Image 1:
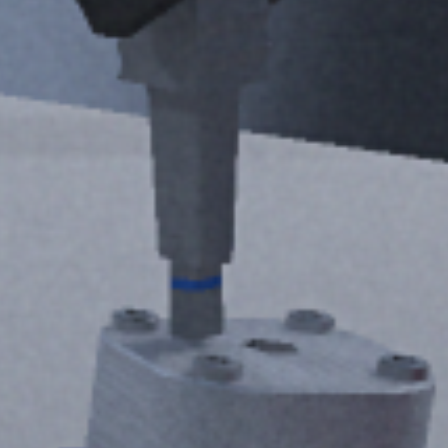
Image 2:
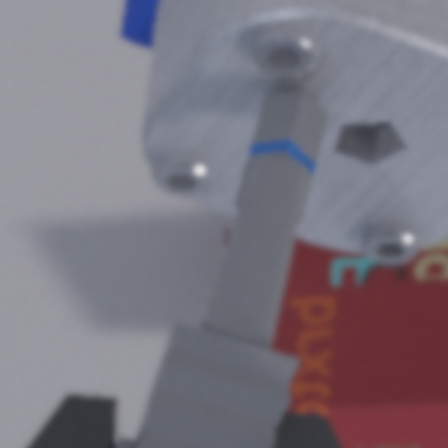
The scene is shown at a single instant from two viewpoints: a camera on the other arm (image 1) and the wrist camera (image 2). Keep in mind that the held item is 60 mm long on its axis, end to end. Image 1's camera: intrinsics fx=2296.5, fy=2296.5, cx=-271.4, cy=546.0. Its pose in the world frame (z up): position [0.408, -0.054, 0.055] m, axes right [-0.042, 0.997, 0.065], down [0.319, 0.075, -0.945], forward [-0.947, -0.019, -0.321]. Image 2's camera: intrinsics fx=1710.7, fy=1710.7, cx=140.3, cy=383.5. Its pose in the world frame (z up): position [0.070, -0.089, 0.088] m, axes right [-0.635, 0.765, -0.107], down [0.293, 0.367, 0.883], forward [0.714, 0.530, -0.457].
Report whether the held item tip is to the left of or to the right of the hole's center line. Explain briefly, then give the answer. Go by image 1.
Leading end at (196, 333), hole at (271, 346)
Gap along the axis ≈ 1.0 mm
Pushed straight in, it lands at (195, 342)
Its miss has a component of 76.0 px left
Scale that way ≈ 9.25 px/mm
Offset = 76.0 / 9.25 = 8.2 mm
Final answer: left

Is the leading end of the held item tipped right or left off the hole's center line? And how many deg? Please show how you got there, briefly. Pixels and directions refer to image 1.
Leading end at (196, 333)
30 mm back along its center line: (192, 59)
If it were straight, that would be at (233, 57)
The difference has a component of 38.9 px left
At about 9.63 px/mm, that's 38.9 / 9.63 = 4.0 mm
Its back end leans asin(4.0 / 30) = 8° that way, so its leading end points right
Final answer: 8 deg right

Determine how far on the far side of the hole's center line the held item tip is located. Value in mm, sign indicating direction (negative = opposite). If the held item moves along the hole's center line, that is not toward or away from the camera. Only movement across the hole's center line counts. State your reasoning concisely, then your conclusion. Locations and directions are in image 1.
Image 1: leading end at (196, 333), hole at (271, 346)
Image 2: leading end at (295, 110), hole at (369, 142)
Let g be the gap along the axis, d the offset away from image 1's camera, and s the offset to the right in image 1
s ≈ -8.2 mm
In image 1 it looks 0.5 mm out along the axis: 0.98 g + 0.22 d = 0.5
In image 2 it looks -6.4 mm across the axis (right is positive): 0.83 d + 0.56 s = -6.4
Solving: g = 1.0 mm, d = -2.2 mm
Final answer: -2.2

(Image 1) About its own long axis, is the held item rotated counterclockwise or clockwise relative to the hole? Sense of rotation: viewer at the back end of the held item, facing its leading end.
counterclockwise

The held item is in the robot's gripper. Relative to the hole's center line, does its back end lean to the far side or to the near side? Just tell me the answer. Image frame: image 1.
near side

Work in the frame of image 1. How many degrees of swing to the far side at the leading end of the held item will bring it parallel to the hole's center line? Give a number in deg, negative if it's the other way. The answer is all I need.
-5
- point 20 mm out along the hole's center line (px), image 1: (297, 165)
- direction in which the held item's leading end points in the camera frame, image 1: [0.09, 0.93, 0.36]
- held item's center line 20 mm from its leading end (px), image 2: (242, 300)
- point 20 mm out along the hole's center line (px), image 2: (358, 340)
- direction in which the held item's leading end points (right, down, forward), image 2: [0.25, -0.83, 0.49]
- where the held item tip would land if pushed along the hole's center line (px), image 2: (295, 101)
